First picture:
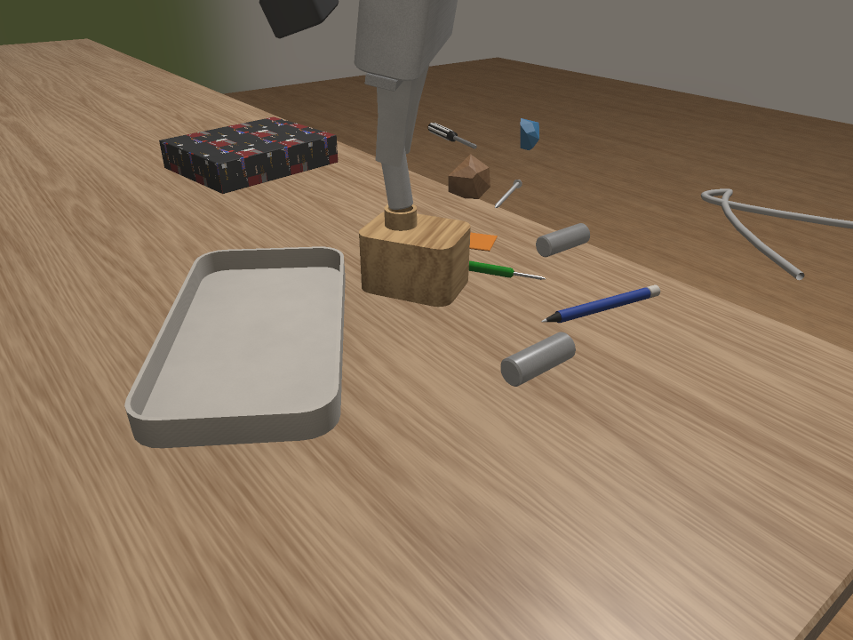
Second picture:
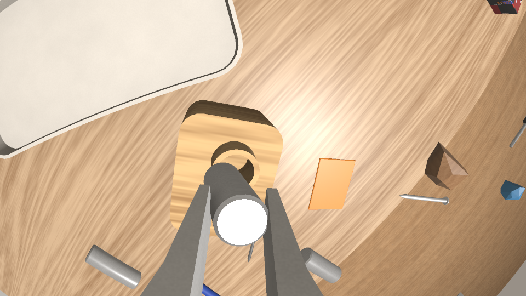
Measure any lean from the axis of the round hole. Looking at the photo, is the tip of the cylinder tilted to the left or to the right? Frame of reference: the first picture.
To the right.
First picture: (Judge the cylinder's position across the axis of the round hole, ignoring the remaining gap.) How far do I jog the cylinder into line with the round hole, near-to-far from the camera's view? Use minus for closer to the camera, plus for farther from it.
+7 mm
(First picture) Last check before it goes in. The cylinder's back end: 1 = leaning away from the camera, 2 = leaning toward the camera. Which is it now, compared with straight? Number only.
1
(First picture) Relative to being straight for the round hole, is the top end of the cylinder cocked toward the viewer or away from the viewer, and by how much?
Away from the viewer, 6.7°
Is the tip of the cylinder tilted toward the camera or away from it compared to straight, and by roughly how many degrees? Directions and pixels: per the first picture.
Toward the camera, 6.7°
